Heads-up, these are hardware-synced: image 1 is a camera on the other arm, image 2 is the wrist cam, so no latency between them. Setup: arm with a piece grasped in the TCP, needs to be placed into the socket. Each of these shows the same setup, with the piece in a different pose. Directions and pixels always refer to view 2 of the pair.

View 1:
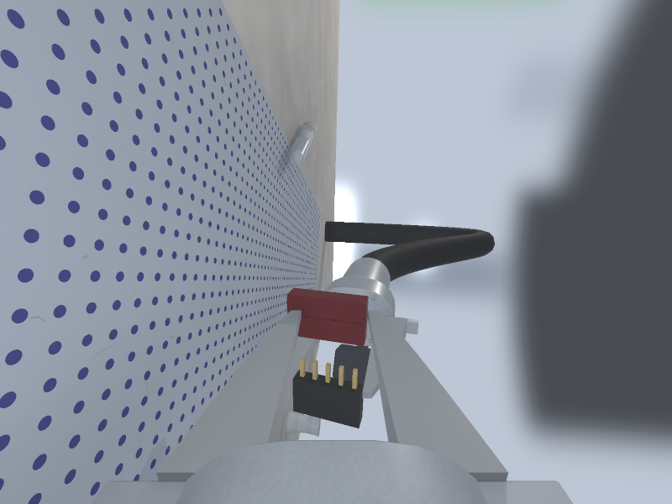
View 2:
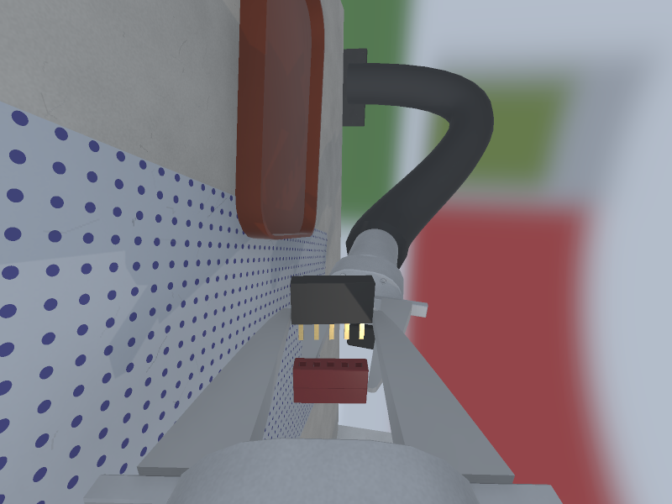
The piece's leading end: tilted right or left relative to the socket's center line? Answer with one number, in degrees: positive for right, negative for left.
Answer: 0

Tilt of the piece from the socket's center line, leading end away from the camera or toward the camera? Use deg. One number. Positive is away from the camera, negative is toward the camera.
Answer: 0

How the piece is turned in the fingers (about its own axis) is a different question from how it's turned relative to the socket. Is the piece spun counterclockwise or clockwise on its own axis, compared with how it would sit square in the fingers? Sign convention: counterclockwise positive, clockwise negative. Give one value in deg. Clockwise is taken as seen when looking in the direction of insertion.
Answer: 4

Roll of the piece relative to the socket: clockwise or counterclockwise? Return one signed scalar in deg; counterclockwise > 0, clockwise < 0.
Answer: 4
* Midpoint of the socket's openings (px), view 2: [330, 363]
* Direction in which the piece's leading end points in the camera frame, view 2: [-0.02, 0.94, 0.33]

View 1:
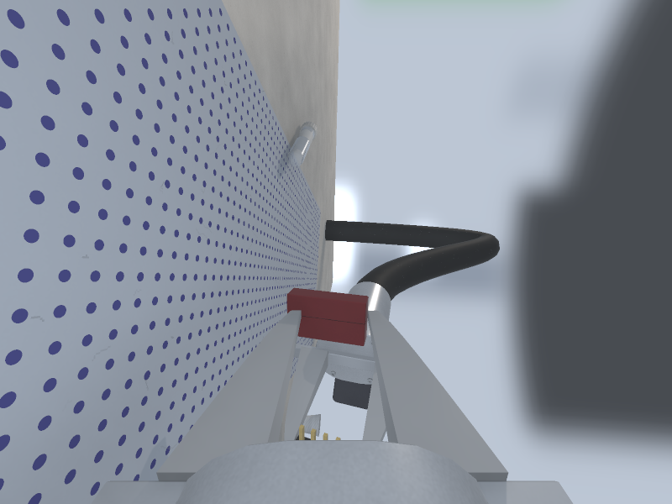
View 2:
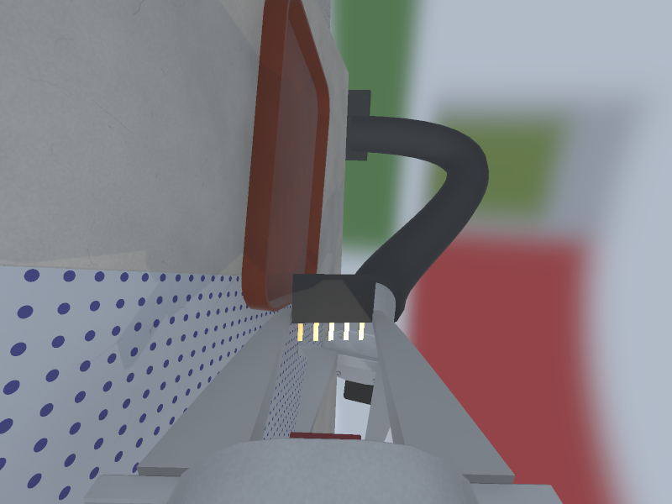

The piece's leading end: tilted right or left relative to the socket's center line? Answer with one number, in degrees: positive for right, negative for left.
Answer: 0

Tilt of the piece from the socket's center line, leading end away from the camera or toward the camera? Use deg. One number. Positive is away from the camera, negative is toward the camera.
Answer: -1

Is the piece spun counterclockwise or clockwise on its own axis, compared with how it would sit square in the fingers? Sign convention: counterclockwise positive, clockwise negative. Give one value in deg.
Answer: 8

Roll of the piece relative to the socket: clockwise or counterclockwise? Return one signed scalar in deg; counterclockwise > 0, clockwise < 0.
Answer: 8
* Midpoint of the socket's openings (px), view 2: [325, 440]
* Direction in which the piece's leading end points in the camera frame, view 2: [-0.05, 0.97, 0.22]

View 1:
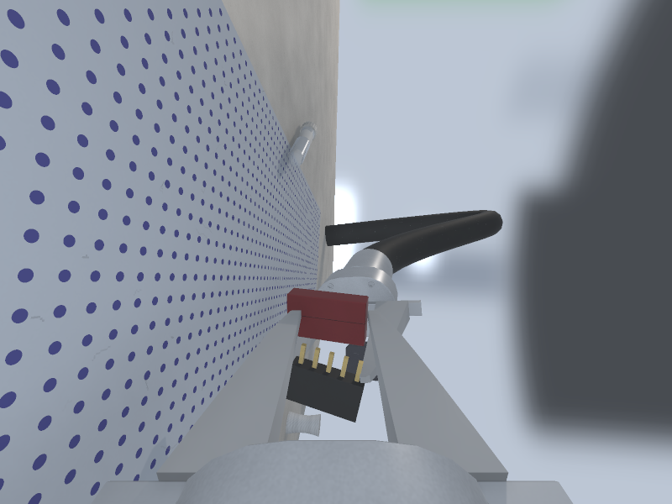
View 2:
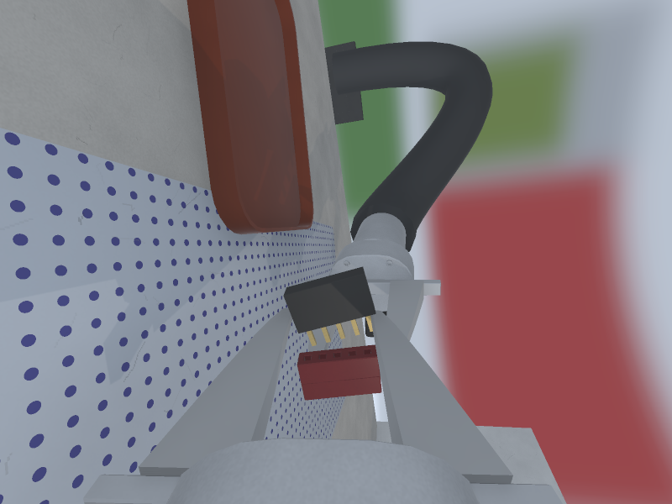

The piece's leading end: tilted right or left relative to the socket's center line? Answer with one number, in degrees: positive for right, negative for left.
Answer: 9

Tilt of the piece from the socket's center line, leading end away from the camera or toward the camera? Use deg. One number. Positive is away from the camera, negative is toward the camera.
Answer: -1

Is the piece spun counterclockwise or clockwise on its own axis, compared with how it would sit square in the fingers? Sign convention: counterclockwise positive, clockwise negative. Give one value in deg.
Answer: 0

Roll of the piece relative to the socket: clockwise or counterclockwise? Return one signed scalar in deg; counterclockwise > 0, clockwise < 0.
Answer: 0
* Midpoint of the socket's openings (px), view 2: [337, 354]
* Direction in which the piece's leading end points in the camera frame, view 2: [0.29, 0.91, 0.32]

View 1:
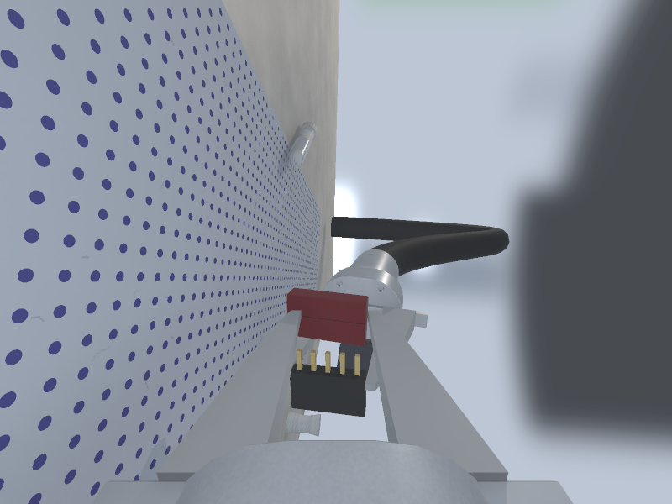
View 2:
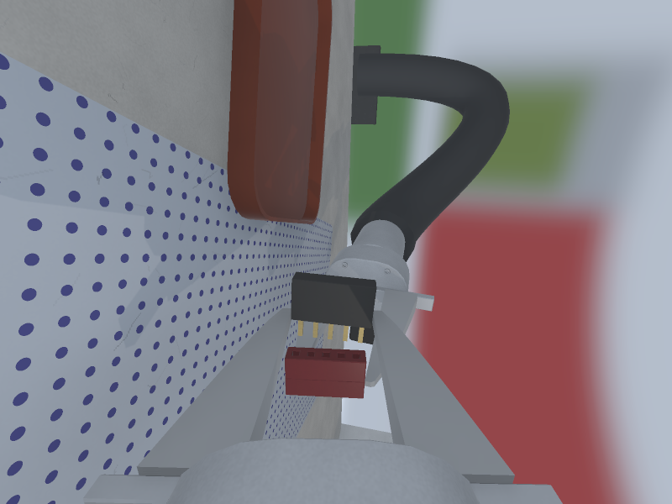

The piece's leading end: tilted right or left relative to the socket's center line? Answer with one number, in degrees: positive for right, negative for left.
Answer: -2

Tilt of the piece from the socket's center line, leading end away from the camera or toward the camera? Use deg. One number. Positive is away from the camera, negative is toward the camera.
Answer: 1

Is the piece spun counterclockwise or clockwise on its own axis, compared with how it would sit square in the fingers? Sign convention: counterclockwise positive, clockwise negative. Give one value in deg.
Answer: -5

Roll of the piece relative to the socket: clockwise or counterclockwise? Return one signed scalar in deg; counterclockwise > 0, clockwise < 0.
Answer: -3
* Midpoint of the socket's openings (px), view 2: [326, 354]
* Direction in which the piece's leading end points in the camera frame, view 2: [-0.07, 0.94, 0.34]

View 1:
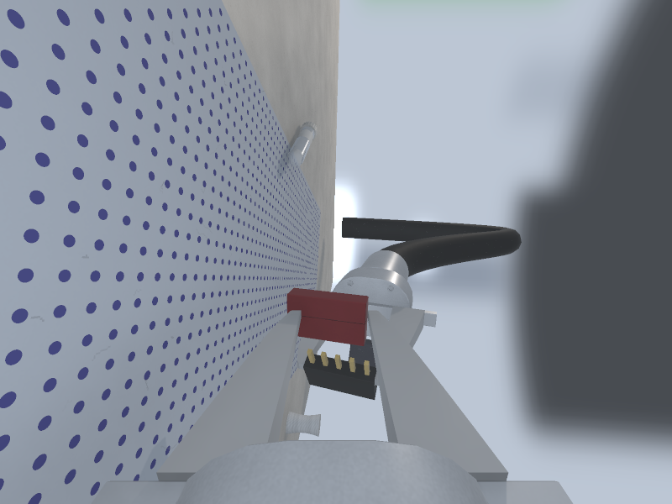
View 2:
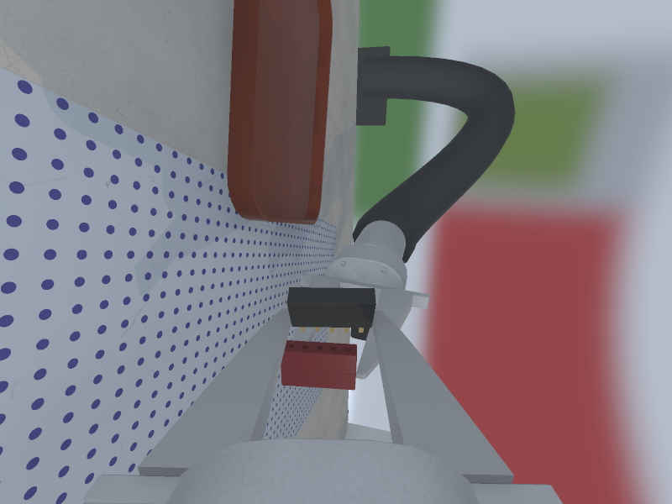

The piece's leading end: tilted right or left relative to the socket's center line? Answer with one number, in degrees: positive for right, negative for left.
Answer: 2

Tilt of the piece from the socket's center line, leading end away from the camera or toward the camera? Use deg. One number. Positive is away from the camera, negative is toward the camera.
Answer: 29

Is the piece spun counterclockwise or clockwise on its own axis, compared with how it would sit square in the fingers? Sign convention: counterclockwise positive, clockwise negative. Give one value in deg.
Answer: 0

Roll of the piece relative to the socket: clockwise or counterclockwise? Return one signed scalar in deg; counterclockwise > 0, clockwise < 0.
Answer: 3
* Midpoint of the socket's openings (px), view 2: [319, 347]
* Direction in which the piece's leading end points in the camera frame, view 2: [0.00, 0.67, 0.74]

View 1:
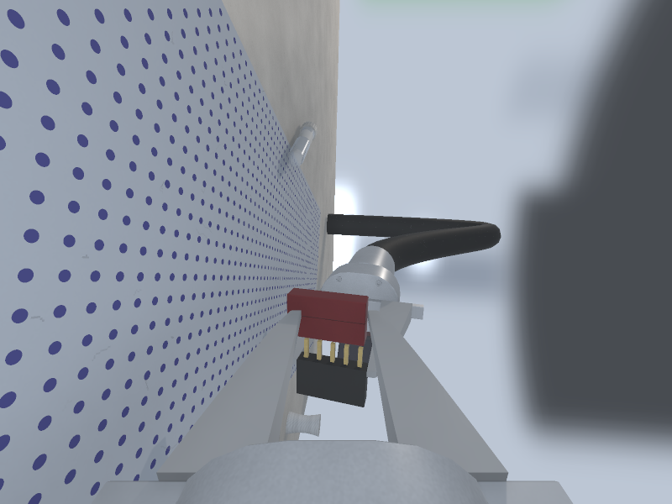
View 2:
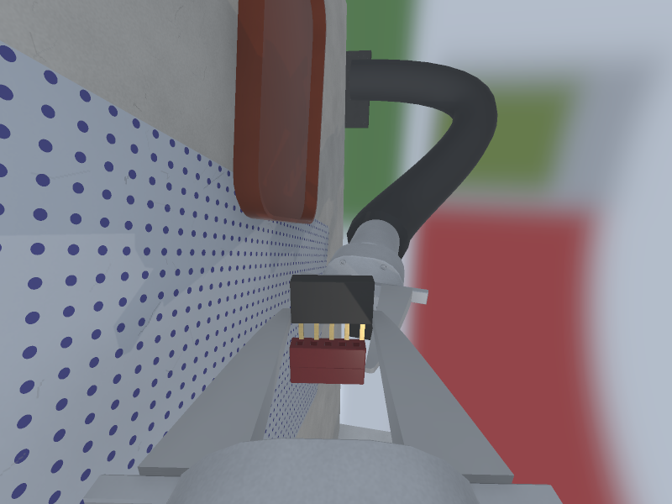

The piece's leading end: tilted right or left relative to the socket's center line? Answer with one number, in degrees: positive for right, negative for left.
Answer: 0

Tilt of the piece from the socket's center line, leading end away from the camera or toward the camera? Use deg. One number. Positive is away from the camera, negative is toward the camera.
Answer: -1

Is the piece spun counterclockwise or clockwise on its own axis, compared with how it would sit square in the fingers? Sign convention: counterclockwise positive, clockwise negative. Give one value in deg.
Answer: 1

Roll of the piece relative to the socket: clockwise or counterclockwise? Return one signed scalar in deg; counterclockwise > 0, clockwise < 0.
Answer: 1
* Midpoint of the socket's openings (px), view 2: [328, 343]
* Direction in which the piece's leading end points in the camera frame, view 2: [-0.02, 0.95, 0.30]
